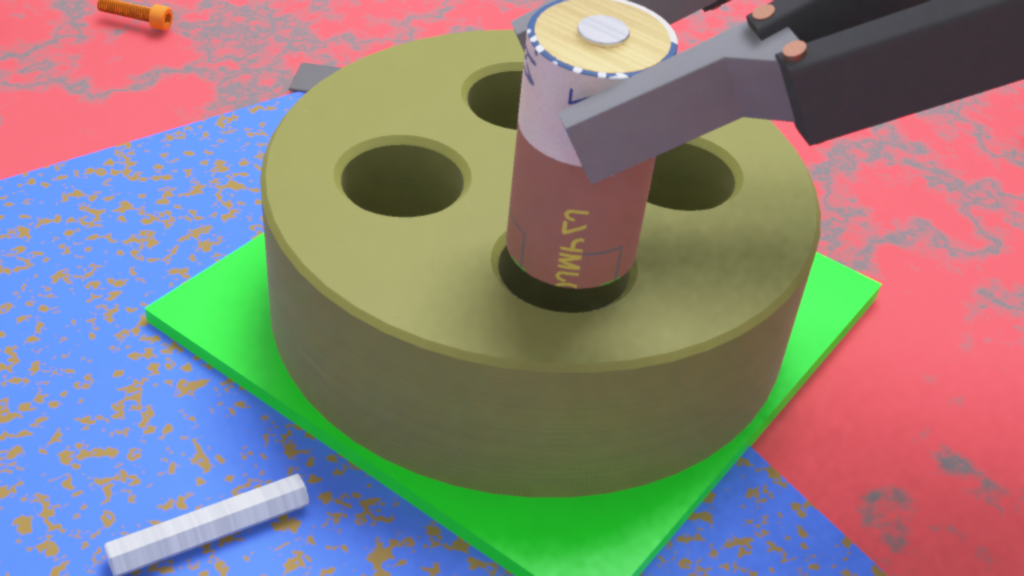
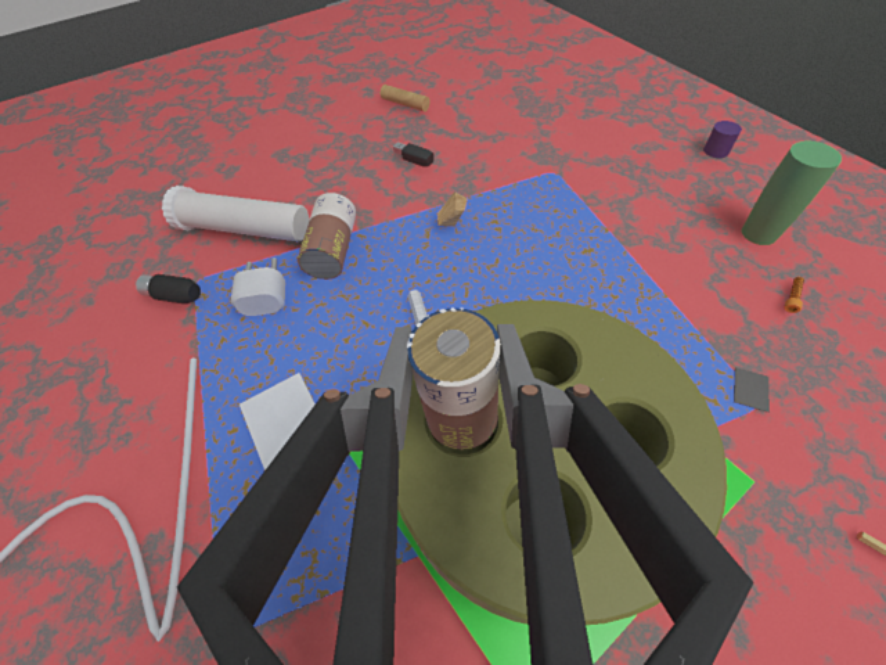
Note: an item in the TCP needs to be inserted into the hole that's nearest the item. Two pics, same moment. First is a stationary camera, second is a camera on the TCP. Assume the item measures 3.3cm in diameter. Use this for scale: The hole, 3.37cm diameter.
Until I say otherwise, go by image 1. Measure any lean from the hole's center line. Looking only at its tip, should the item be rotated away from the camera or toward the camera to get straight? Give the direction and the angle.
Toward the camera, 2°
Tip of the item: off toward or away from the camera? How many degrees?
Away, 2°
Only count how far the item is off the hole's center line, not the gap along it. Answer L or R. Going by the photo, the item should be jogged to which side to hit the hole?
L
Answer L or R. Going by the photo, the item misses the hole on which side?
R
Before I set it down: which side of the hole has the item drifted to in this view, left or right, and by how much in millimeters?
Right, 1.1 millimeters
